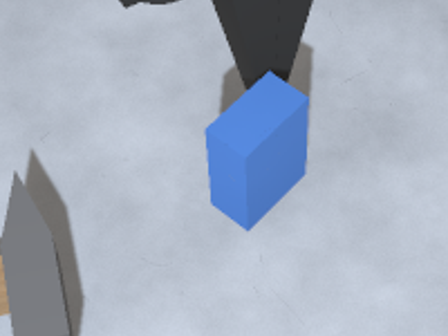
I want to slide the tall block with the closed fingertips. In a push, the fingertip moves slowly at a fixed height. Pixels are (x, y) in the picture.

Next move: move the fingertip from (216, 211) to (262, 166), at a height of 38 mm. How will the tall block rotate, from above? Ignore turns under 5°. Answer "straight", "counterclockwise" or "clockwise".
counterclockwise
